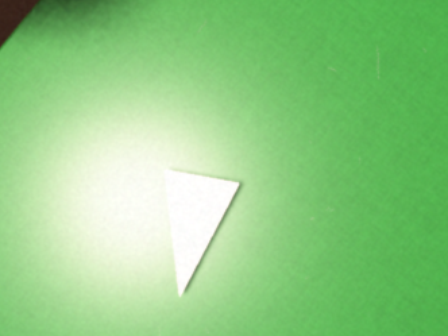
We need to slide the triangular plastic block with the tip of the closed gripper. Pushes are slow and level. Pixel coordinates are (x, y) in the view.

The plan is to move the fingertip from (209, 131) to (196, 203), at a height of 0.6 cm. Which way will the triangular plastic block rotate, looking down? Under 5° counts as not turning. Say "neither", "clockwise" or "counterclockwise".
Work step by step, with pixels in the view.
In the view, it goes mostly down.
The center of mass is at (195, 215).
The push's line passes through the center of mass.
Pushing down, through the center of mass, slides it with almost no turn.
Answer: neither
